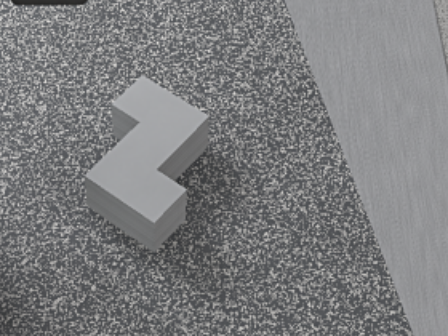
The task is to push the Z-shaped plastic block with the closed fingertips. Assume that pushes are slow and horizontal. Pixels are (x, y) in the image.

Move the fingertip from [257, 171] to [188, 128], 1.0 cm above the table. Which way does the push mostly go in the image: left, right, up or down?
left

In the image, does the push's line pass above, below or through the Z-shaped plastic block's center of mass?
Above it

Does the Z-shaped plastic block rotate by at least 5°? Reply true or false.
true
